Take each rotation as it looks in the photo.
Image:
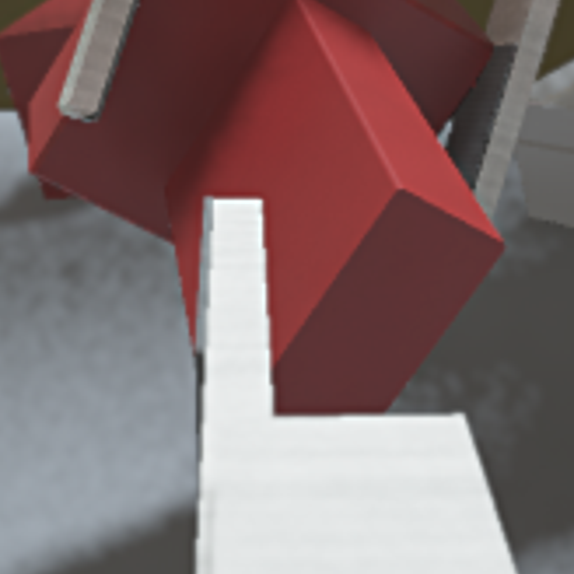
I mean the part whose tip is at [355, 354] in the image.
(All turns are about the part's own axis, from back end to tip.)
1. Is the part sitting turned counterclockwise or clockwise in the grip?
clockwise
